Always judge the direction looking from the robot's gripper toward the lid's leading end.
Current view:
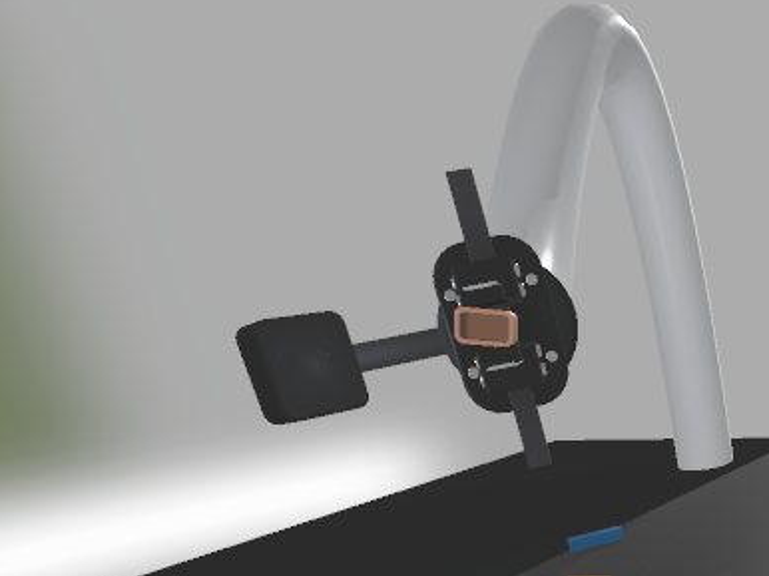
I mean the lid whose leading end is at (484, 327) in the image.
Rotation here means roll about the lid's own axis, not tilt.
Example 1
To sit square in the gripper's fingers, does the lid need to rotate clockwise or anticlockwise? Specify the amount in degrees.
Clockwise, 16 degrees
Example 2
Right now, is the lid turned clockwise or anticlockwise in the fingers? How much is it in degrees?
Anticlockwise, 16 degrees
